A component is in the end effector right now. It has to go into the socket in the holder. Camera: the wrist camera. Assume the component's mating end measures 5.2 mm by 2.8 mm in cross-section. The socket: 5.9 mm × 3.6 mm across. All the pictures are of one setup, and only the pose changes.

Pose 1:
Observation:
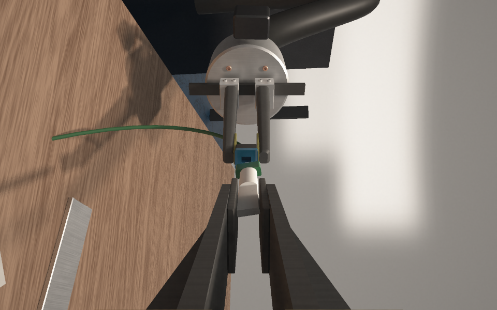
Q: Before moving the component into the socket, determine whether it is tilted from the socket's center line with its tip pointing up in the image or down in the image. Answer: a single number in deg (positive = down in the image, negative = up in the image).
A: 0

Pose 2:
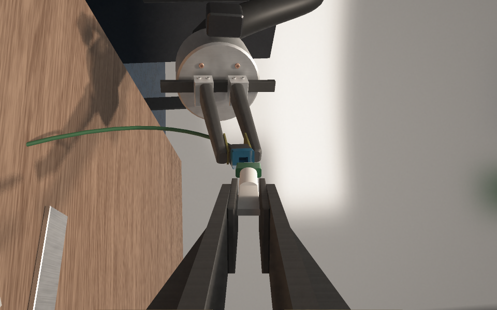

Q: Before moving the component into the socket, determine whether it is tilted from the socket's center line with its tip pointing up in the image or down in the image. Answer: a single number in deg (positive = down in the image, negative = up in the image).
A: 2

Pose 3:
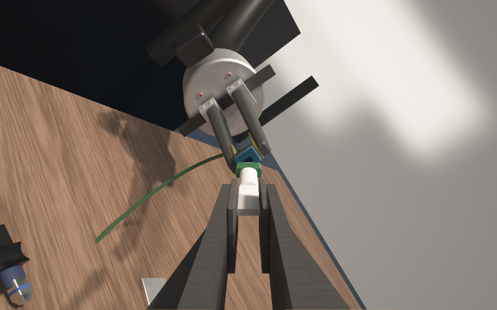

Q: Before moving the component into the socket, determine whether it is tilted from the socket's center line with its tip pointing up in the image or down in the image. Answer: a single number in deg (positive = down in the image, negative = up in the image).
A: -1

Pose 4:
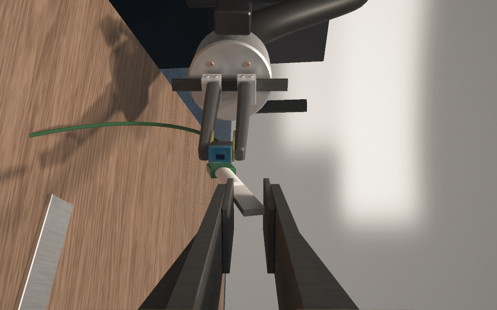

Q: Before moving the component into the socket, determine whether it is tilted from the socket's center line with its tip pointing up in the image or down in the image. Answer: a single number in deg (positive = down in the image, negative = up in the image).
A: 1

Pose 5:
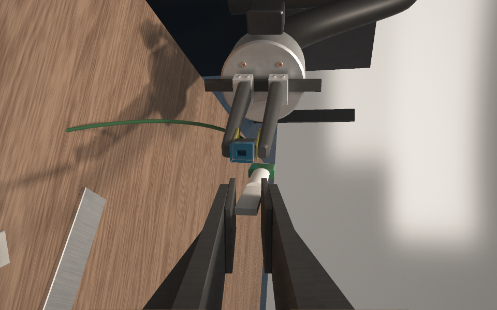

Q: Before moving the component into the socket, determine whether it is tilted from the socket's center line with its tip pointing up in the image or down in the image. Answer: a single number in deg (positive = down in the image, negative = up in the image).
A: 0

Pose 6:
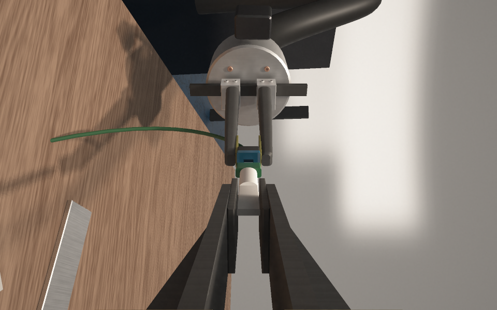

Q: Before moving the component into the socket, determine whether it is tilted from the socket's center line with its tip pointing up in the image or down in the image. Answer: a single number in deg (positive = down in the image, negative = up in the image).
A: 0

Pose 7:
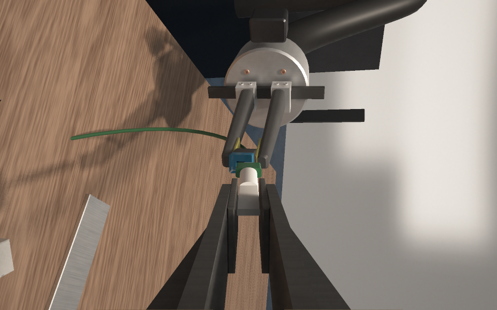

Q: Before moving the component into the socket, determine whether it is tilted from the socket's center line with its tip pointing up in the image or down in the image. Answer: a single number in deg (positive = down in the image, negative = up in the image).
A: 0

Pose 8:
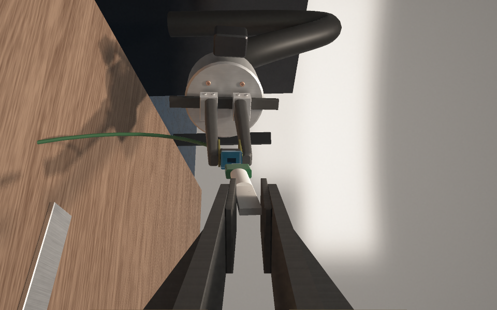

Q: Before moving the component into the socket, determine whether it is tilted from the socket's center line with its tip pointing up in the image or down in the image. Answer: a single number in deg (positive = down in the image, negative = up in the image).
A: -4
